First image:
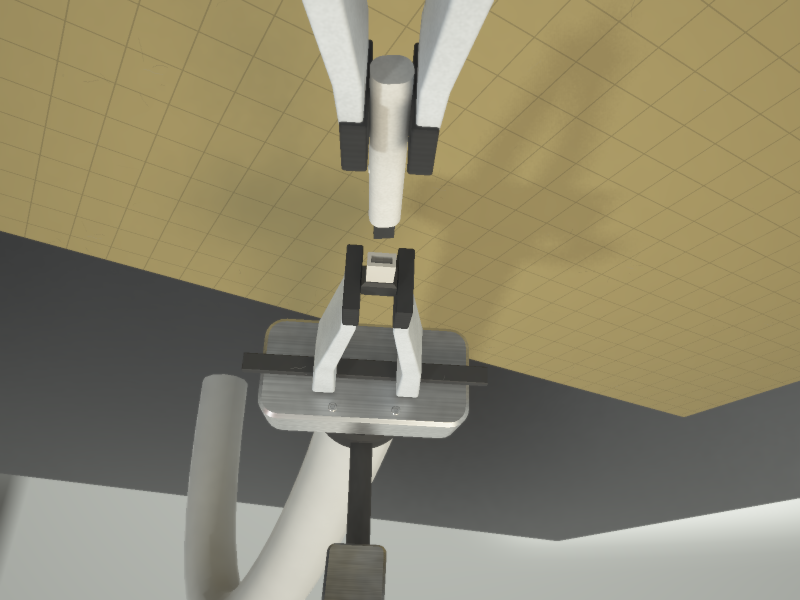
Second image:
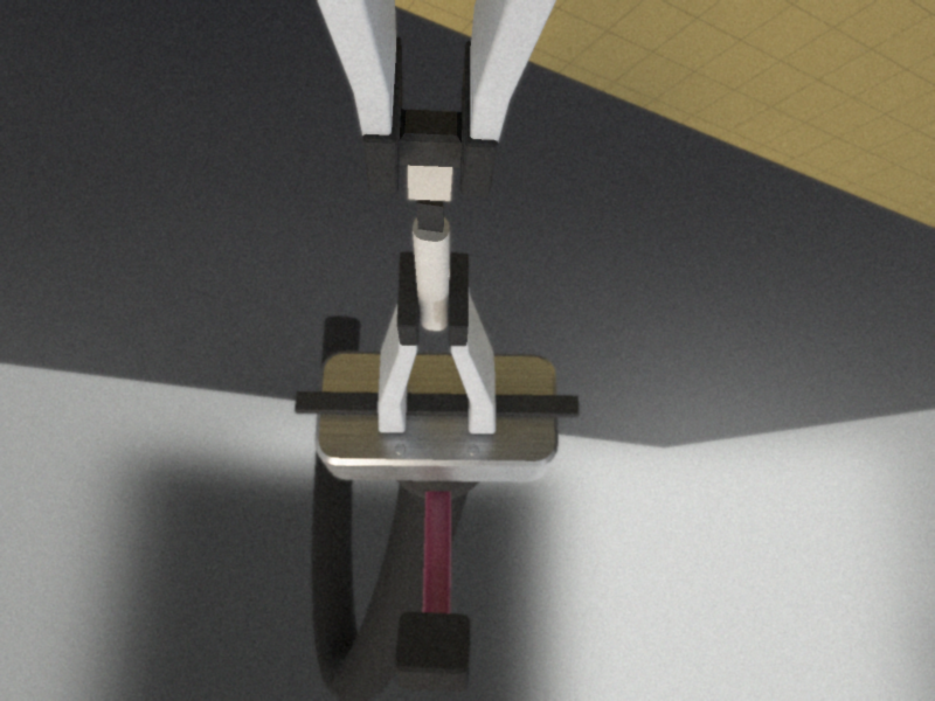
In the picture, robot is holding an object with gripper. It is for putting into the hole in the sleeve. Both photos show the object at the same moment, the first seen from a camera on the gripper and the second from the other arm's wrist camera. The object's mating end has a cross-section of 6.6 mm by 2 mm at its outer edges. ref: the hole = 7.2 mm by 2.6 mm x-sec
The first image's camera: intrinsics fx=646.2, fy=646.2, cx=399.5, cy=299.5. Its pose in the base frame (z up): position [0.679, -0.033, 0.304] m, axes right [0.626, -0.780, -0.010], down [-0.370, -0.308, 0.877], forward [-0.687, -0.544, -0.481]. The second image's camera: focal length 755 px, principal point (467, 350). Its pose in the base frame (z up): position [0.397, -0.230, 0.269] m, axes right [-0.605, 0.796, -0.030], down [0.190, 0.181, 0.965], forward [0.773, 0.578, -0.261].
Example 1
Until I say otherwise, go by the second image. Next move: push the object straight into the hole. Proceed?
No. Swing the object's tail end 2° towards the camera, pivoting on its tip. Roll it 7° clockwise, as seen from its tail end. Move the object 3.8 mm towards the camera. Then push it straight in.

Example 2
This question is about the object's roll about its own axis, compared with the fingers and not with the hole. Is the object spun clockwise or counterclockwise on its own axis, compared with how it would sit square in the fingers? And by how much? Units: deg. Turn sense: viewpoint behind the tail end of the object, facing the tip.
counterclockwise, 7°

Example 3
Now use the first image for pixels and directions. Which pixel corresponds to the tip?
(383, 236)

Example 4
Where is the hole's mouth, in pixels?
(381, 259)

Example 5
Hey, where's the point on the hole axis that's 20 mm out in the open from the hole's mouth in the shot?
(385, 232)

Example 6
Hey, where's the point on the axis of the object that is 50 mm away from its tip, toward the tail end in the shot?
(388, 139)

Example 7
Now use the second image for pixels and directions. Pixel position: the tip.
(430, 201)

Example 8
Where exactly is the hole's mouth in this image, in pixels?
(429, 190)

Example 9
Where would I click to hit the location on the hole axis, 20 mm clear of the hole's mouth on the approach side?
(428, 235)

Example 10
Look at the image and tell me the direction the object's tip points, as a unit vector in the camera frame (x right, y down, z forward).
[0.03, -0.35, -0.94]

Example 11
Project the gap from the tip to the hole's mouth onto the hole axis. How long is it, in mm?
10.1 mm

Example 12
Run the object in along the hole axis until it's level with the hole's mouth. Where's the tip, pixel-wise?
(430, 177)

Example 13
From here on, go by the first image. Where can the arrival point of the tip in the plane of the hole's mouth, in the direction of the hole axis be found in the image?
(381, 249)
